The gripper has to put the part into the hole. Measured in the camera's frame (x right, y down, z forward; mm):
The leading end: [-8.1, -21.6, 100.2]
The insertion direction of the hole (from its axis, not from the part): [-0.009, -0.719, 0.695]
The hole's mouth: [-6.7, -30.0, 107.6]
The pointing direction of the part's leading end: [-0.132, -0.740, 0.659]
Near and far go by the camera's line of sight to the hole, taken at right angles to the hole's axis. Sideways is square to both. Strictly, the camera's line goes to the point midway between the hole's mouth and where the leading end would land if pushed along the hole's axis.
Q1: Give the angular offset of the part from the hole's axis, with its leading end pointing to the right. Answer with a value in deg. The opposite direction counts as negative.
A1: -7

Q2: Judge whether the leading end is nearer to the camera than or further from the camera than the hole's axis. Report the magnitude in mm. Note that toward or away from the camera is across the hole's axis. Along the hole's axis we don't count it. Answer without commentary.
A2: 1 mm further

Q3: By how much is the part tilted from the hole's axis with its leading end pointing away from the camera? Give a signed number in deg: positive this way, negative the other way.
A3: -2

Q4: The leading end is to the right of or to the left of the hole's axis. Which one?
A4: Left
